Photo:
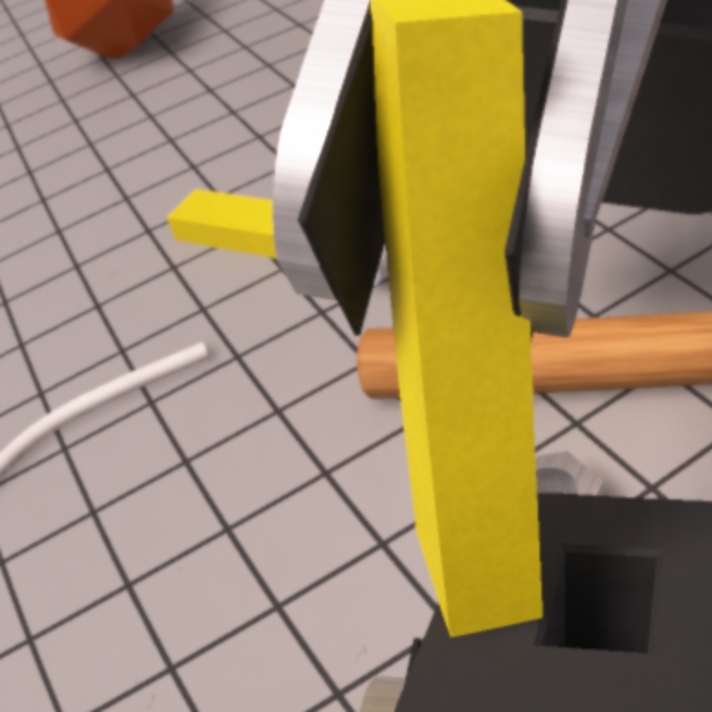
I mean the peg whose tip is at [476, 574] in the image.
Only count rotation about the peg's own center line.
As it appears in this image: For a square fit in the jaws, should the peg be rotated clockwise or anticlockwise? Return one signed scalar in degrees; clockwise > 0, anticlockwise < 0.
25.8

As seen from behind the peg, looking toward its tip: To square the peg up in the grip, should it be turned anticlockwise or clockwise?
Clockwise
